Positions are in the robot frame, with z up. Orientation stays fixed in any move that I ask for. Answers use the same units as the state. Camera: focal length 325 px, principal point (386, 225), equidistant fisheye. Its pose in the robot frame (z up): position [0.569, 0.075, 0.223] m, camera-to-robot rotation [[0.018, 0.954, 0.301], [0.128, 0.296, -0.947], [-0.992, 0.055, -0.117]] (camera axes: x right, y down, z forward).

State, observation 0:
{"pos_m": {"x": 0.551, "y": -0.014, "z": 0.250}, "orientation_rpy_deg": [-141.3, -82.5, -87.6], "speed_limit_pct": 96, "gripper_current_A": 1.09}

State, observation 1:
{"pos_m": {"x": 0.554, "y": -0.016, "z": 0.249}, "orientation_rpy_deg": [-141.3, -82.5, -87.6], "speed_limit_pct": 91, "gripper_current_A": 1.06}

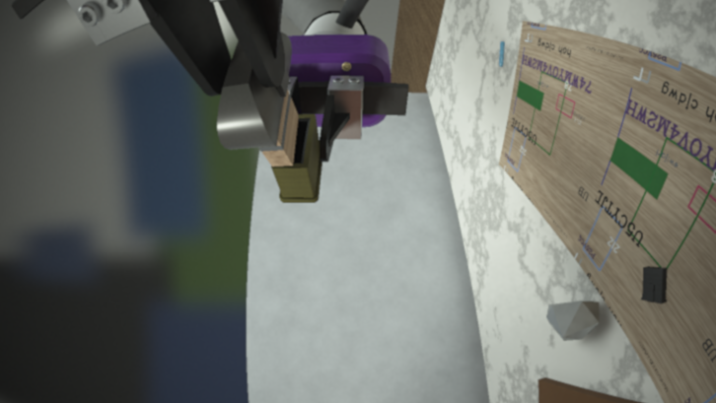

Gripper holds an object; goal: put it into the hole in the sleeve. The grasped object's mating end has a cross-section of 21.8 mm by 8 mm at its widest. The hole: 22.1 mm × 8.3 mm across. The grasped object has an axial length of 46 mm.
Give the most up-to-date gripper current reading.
1.06 A
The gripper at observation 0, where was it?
{"x": 0.551, "y": -0.014, "z": 0.250}
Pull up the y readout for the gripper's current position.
-0.016 m
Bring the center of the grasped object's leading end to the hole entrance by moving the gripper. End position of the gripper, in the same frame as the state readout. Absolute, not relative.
{"x": 0.554, "y": -0.021, "z": 0.247}
